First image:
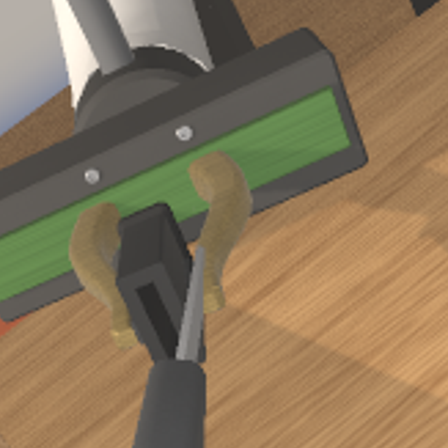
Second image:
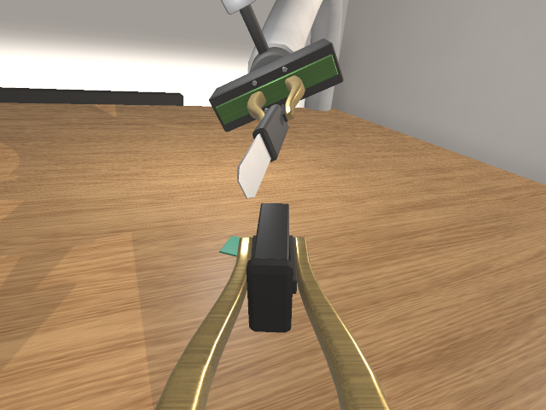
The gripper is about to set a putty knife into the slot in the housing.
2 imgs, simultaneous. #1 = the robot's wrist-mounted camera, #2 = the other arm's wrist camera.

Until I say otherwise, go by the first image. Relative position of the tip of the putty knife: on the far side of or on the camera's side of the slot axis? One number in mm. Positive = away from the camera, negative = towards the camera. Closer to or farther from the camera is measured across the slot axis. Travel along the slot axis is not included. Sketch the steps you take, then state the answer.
The first image: leading end at (202, 269), slot at (161, 322)
The second image: leading end at (242, 189), slot at (274, 230)
Let g be the gap along the axis, d the offset away from the first image's camera, and s the offset to the right in the first image
s ≈ 9.7 mm
In the first image it looks -12.1 mm out along the axis: 0.4 g + 0.92 d - 0.04 s = -12.1
In the second image it looks 18.3 mm out along the axis: 0.57 g - 0.74 d - 0.36 s = 18.3
Solving: g = 13.9 mm, d = -18.8 mm
=> -18.8

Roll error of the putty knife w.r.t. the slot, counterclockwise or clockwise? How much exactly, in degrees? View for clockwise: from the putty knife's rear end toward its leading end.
23° clockwise

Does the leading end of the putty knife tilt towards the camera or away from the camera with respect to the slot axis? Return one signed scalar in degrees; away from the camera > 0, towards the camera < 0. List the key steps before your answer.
If it were straight, the putty knife would be seen about 21° from end-on
It's seen about 24° from end-on
Its rear end leans 24 - 21 = 3° away from the camera, so its leading end points towards the camera
=> -3

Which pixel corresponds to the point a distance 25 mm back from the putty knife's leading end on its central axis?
(193, 319)

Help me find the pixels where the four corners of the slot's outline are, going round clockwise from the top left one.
(135, 289), (153, 281), (187, 354), (169, 361)

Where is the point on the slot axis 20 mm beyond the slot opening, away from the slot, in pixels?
(160, 356)

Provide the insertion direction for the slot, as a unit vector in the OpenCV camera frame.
[0.04, -0.53, 0.85]

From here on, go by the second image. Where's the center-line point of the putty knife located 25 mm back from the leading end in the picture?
(252, 169)

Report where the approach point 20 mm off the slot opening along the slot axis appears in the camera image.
(276, 208)

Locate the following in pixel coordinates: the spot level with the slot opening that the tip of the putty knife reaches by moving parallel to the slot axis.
(238, 204)

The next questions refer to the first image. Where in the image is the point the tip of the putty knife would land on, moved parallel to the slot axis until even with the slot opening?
(201, 248)
